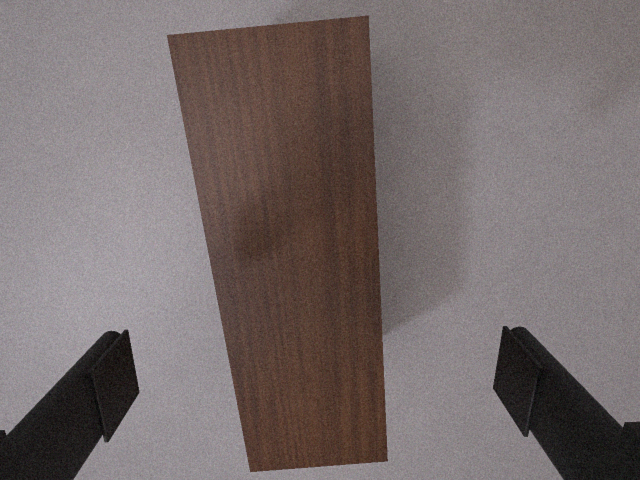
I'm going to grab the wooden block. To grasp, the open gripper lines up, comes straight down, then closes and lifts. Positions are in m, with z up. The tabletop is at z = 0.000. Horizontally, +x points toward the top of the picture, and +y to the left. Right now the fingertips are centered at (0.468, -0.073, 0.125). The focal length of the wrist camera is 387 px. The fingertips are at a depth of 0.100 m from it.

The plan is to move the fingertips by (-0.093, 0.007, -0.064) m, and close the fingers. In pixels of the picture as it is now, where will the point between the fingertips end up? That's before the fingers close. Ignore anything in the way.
(303, 441)

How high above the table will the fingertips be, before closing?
0.061 m

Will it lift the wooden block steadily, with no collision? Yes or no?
No

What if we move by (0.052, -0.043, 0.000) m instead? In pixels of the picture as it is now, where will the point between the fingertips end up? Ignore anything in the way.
(513, 155)

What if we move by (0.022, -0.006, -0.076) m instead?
(329, 208)
